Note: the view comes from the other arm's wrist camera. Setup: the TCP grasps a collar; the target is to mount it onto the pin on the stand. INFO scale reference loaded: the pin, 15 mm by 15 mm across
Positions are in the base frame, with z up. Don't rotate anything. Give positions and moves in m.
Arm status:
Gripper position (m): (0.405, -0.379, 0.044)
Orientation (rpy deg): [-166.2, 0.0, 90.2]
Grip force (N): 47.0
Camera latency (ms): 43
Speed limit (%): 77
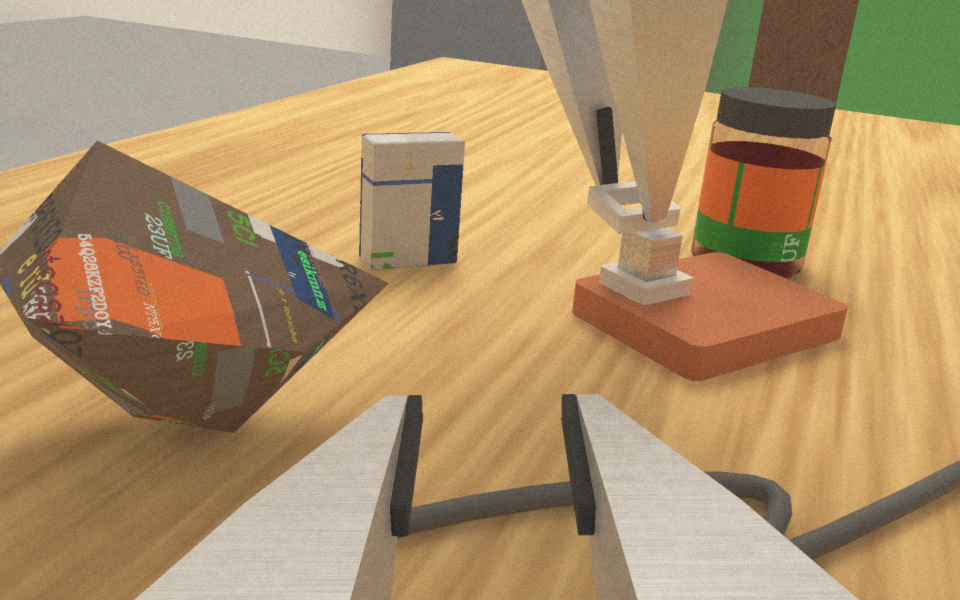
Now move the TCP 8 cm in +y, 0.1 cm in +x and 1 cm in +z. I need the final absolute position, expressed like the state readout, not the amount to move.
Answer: (0.406, -0.299, 0.054)
